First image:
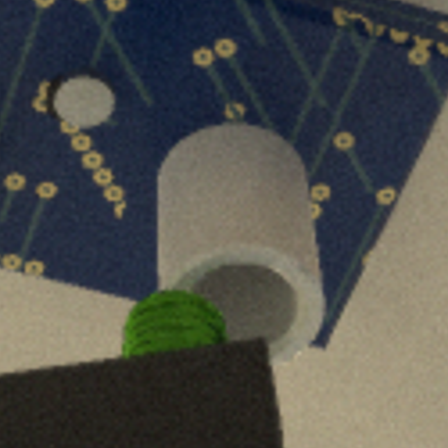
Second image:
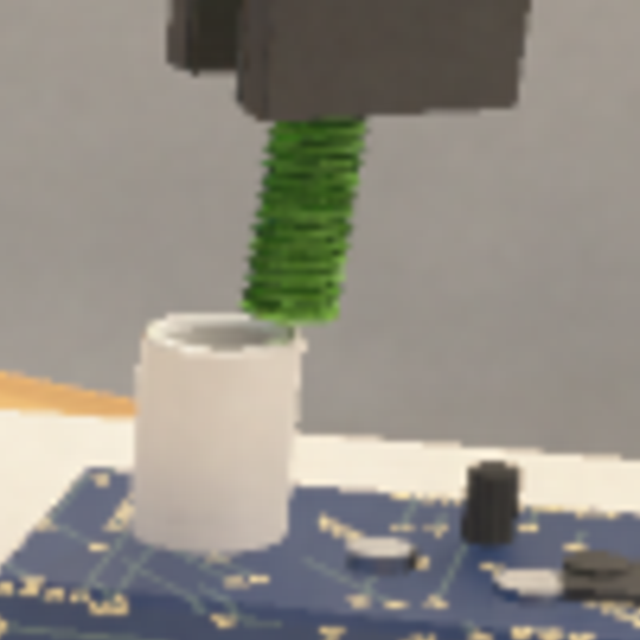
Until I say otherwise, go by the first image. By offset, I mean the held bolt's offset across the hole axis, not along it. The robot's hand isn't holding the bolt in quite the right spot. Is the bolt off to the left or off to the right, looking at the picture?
It's off to the left.
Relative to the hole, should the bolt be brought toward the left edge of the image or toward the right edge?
It should be brought toward the right edge.
